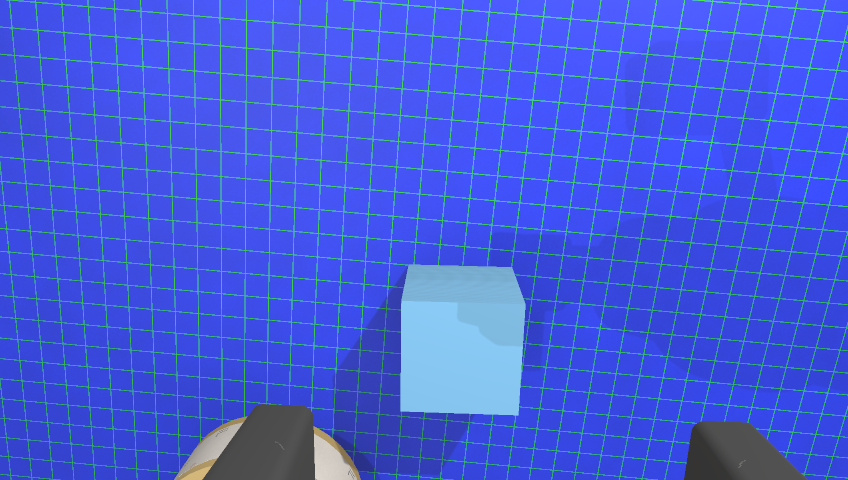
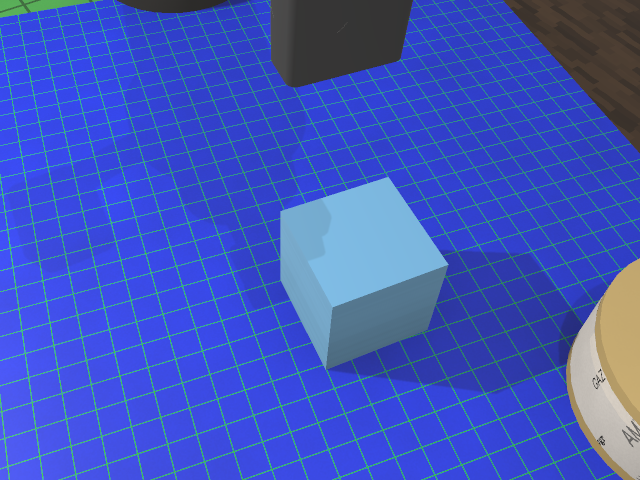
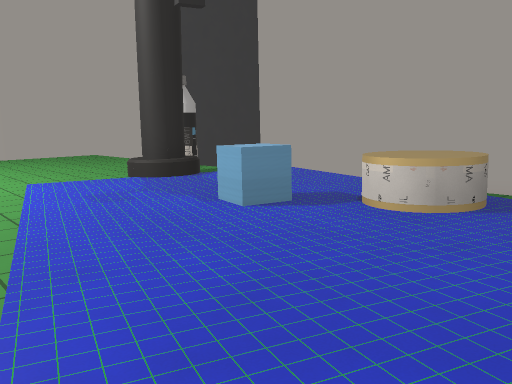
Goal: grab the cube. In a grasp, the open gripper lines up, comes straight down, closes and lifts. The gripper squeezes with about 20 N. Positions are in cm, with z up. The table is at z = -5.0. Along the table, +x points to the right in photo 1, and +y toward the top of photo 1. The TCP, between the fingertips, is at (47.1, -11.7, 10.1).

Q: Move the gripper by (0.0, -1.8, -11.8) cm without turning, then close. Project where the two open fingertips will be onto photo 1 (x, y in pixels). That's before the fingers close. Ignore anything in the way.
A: (385, 307) and (550, 312)

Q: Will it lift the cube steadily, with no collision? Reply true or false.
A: true

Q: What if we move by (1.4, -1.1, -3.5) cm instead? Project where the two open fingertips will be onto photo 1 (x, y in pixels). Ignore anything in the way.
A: (410, 413) and (680, 423)

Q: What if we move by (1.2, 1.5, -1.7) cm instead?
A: (393, 341) and (723, 353)

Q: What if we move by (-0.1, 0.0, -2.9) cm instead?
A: (337, 381) and (623, 392)
